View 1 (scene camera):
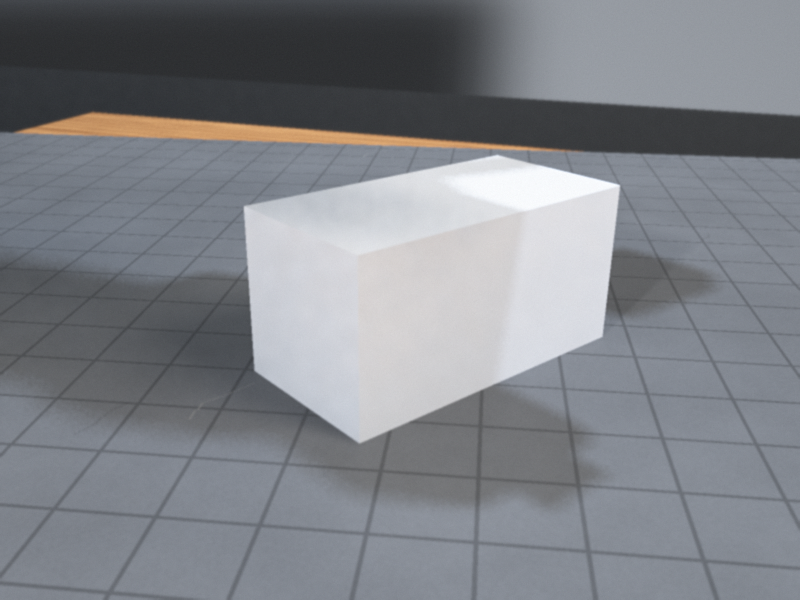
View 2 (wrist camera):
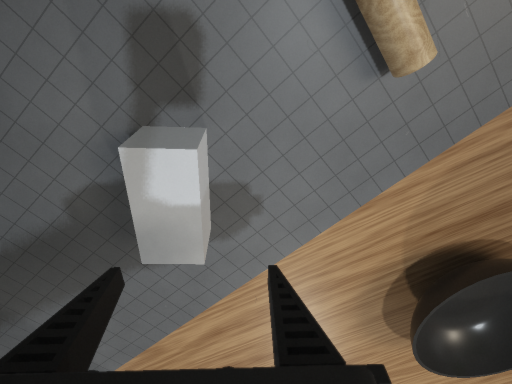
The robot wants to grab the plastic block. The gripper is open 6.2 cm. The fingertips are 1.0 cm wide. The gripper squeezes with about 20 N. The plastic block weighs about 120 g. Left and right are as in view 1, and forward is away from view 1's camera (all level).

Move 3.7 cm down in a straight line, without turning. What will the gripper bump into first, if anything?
Nothing
